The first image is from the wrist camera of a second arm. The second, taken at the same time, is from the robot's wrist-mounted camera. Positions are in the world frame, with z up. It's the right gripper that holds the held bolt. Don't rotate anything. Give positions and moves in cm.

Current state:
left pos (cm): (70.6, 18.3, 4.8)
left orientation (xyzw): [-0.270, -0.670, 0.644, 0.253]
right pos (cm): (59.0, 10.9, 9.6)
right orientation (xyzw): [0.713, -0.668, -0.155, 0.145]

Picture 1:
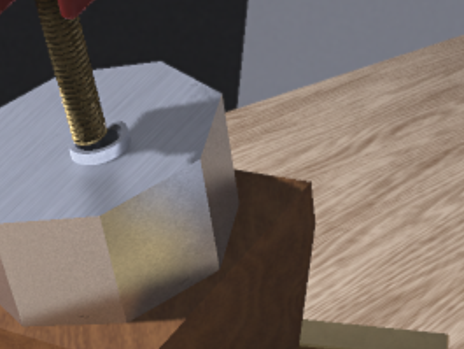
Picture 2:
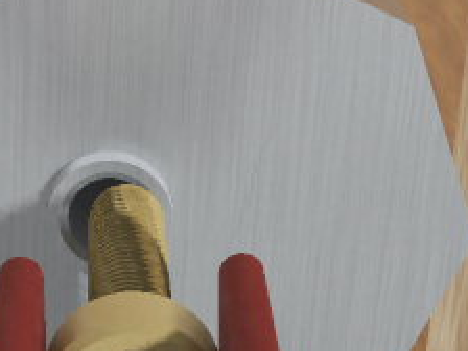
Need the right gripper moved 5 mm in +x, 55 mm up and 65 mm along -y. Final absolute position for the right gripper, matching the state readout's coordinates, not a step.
(59.5, 4.4, 15.1)
